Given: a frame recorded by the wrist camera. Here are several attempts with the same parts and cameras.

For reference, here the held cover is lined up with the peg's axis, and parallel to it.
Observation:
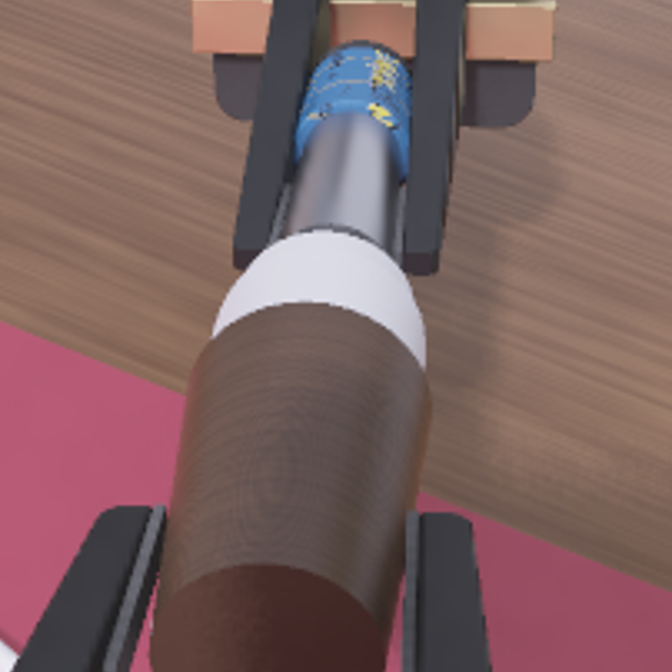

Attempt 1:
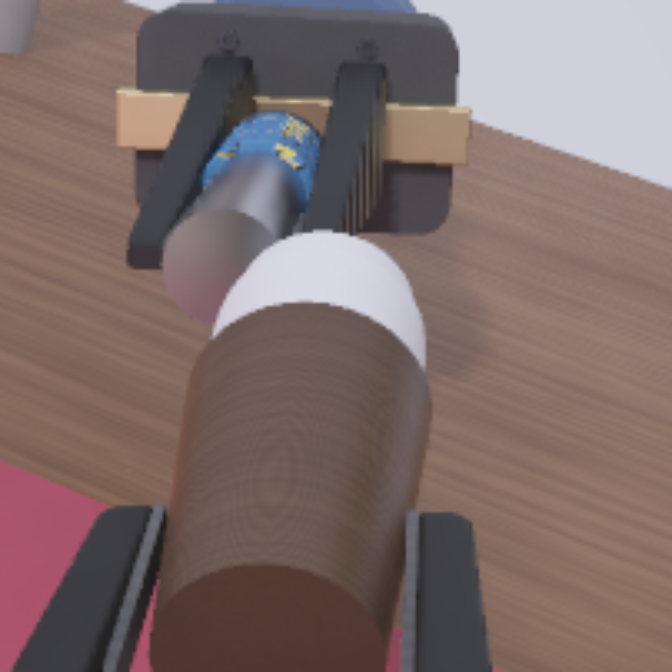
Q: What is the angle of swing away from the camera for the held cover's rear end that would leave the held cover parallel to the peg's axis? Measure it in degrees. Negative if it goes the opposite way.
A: -11
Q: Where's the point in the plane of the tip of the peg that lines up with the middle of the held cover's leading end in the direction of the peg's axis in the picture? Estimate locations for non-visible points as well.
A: [330, 288]

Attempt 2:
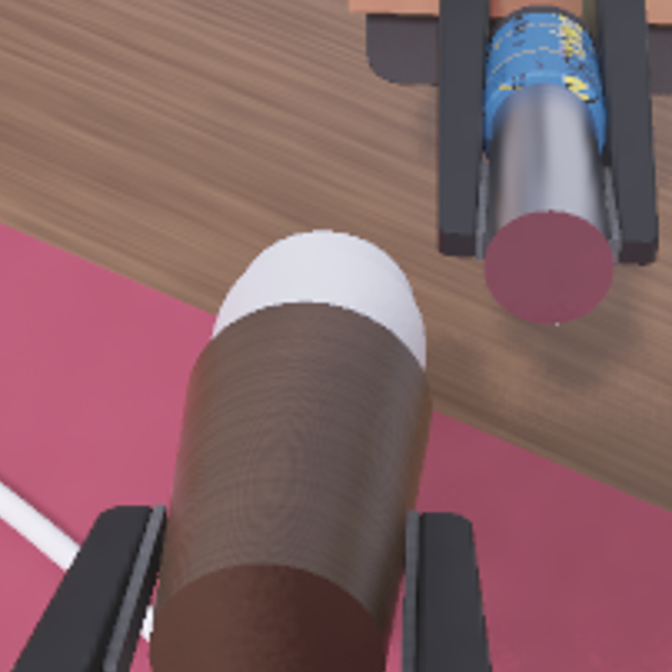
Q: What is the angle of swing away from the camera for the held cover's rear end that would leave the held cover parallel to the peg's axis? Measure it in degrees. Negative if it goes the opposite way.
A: 3
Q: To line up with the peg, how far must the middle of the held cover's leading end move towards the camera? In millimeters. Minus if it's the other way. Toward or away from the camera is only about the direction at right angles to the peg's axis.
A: 10.3
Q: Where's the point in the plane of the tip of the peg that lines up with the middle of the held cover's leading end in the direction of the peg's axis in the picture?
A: [326, 307]
